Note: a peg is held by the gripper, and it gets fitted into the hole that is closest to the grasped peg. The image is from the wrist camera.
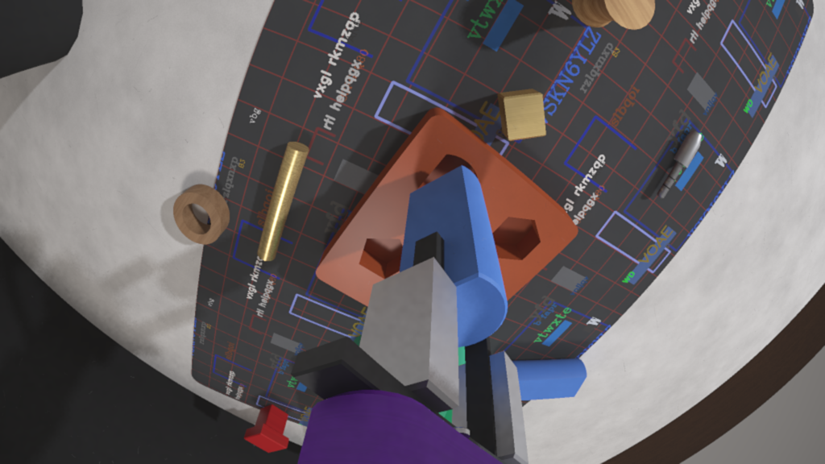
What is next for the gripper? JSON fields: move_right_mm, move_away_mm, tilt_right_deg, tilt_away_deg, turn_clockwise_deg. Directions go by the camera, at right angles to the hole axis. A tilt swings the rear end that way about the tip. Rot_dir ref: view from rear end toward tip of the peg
{"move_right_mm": -0.2, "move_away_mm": -0.1, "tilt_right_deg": 3, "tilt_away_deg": -2, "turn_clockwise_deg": -21}
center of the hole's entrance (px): [444, 187]
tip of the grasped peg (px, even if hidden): [445, 194]
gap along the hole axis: 11 mm
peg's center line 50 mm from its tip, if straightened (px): [453, 243]
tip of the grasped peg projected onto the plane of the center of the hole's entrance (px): [444, 187]
